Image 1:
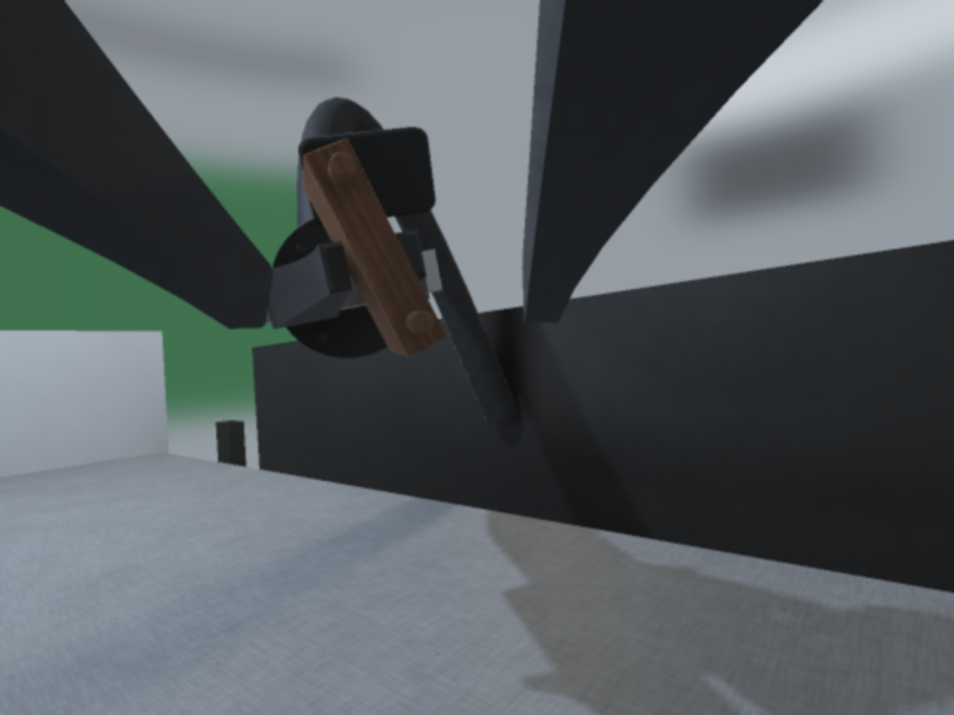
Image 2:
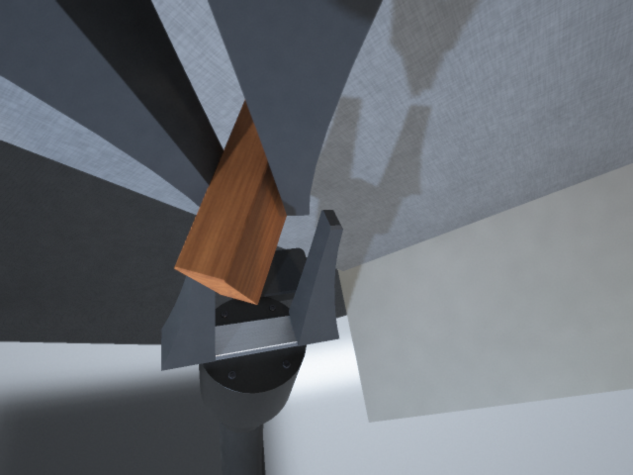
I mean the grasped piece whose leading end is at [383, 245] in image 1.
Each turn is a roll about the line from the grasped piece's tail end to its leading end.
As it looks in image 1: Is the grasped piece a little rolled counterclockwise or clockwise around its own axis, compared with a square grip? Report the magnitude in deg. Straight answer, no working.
15.5 deg counterclockwise
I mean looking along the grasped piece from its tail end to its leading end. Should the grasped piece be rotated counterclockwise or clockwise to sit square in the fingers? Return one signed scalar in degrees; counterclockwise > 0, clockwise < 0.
15.5
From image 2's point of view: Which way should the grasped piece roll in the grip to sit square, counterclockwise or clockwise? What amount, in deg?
15.5 deg counterclockwise
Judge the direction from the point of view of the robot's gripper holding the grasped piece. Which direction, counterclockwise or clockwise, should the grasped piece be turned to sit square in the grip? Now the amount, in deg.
15.5 deg counterclockwise
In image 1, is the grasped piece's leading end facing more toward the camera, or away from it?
toward
